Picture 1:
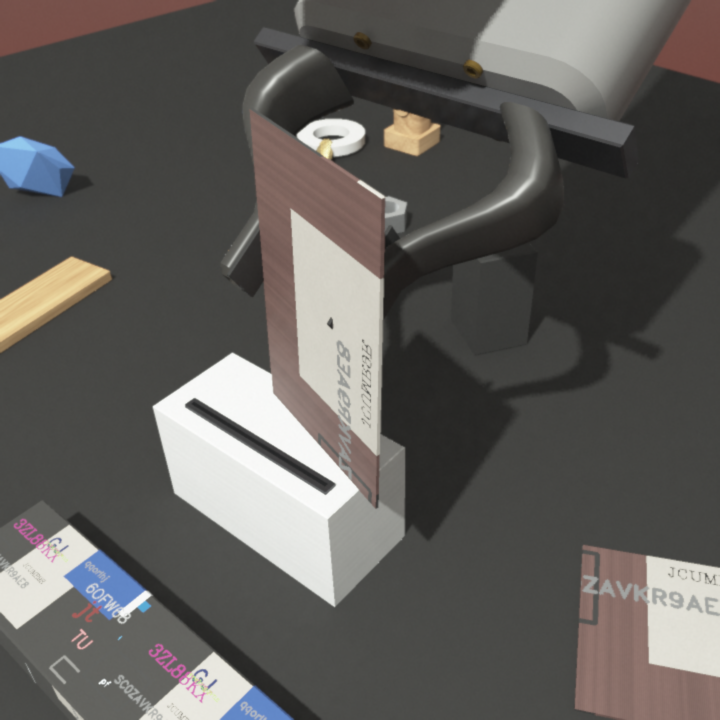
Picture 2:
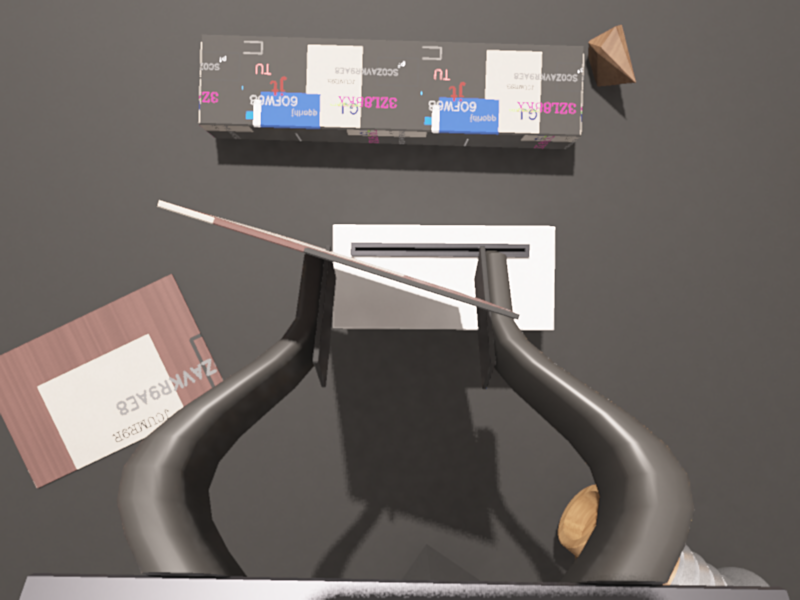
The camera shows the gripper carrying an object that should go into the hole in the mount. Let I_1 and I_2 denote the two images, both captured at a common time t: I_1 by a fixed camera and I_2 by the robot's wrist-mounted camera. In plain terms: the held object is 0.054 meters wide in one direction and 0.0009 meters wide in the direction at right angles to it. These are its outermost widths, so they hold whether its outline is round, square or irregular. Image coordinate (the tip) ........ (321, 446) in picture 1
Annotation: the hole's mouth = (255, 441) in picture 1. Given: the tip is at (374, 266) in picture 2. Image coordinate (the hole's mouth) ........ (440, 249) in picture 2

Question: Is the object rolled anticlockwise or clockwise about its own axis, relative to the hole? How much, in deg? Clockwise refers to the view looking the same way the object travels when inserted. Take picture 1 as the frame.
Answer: 17 degrees clockwise
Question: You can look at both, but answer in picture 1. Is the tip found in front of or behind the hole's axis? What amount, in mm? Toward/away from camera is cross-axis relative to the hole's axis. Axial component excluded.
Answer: 11.7 mm in front
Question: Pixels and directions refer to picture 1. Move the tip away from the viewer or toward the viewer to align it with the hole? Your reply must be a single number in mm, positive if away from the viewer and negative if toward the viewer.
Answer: 11.7
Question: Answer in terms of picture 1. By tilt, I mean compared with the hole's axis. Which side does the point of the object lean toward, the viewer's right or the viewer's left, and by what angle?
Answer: The viewer's left, 2°
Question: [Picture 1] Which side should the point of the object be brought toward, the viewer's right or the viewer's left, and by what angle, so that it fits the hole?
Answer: The viewer's right, 2°
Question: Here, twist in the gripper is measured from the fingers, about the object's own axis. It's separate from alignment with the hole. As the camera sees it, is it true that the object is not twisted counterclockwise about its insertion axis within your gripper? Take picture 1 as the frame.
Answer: Yes
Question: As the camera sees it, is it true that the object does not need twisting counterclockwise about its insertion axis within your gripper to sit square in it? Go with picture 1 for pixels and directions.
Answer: No
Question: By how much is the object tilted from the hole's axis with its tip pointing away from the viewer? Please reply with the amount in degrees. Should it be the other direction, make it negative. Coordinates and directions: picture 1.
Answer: -1
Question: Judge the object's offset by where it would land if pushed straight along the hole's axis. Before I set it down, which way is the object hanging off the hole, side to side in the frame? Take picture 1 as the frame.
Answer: Right
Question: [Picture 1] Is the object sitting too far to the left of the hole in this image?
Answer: No
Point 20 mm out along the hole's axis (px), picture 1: (247, 388)
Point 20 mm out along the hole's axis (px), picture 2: (445, 243)
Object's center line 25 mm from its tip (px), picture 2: (368, 265)
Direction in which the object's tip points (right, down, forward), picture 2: [0.02, -0.05, 1.00]
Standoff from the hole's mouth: 6.2 mm
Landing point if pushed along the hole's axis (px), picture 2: (375, 267)
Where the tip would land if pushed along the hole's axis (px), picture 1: (322, 462)
